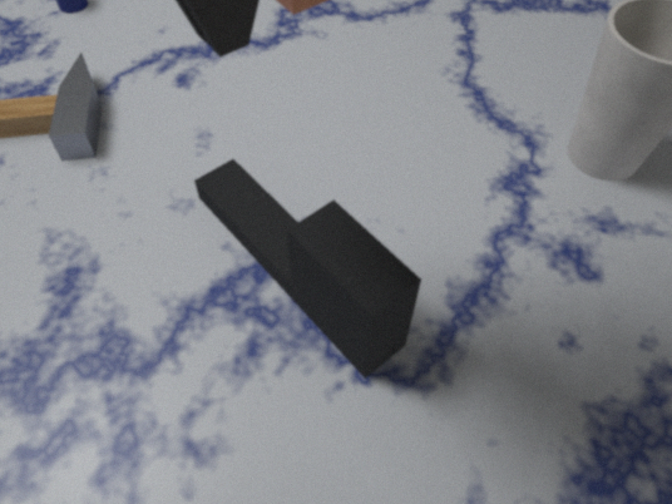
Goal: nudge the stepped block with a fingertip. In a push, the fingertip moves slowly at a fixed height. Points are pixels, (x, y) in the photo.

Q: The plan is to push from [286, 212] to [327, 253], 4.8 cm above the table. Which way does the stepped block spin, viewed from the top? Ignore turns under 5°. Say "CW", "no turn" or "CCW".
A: no turn
